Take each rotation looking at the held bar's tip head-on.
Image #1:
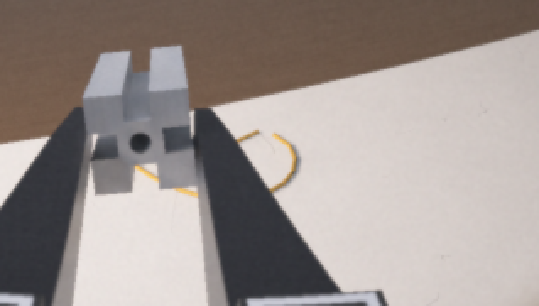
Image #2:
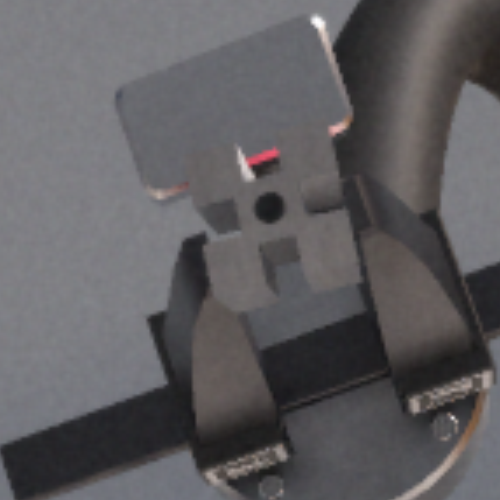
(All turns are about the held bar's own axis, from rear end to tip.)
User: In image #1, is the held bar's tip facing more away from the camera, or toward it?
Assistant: Away
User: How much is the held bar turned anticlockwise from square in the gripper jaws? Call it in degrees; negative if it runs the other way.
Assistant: -7
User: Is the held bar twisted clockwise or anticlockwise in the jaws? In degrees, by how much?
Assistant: 7° clockwise
